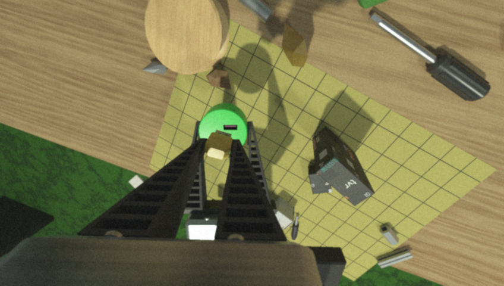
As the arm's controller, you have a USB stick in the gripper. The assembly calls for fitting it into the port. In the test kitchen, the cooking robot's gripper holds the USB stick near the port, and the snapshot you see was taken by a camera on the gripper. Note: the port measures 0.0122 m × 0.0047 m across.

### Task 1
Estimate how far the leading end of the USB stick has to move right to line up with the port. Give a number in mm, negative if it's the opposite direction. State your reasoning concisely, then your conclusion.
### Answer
Tip at (223, 134), port at (230, 127)
Gap along the axis ≈ 26.8 mm
Pushed straight in, it lands at (227, 123)
Its miss has a component of 4.4 px left
Scale that way ≈ 1.17 px/mm
Offset = 4.4 / 1.17 = 3.8 mm
So: 3.8
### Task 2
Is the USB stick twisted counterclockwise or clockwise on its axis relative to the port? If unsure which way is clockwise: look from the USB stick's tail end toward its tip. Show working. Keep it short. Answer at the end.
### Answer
Across its tip, its midline runs from (215, 132) to (231, 136)
Matched to the port, that would run from (215, 134) to (231, 134)
So it's rolled about 17° clockwise
So: Clockwise
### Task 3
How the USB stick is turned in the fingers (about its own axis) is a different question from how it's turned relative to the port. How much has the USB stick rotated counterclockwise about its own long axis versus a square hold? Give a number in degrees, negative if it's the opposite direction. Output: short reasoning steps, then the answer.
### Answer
Across its tip, its midline runs from (215, 132) to (231, 136)
Square in the fingers, that would run from (215, 134) to (231, 134)
So it's rolled about 15° clockwise
So: -15
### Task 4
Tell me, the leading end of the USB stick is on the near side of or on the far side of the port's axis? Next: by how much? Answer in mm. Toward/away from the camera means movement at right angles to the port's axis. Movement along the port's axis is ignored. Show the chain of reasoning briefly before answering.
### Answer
Tip at (223, 134), port at (230, 127)
Gap along the axis ≈ 26.8 mm
Pushed straight in, it lands at (227, 123)
Its miss has a component of 3.0 px to the near side
Scale that way ≈ 1.1 px/mm
Offset = 3.0 / 1.1 = 2.7 mm
So: Near side, 2.7 mm
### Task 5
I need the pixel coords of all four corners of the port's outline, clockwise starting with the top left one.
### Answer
(223, 124), (237, 124), (237, 130), (223, 130)
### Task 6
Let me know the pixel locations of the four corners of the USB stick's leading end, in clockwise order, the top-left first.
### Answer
(216, 129), (231, 133), (230, 139), (214, 134)
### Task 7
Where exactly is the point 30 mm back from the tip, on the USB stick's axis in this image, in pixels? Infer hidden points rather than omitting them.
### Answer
(216, 151)
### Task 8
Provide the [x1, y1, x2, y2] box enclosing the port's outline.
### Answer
[223, 124, 237, 130]
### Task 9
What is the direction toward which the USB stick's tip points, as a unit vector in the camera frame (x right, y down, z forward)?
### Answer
[0.01, -0.38, 0.92]
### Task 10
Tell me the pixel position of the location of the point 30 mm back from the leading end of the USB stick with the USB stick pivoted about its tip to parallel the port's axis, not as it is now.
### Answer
(217, 151)
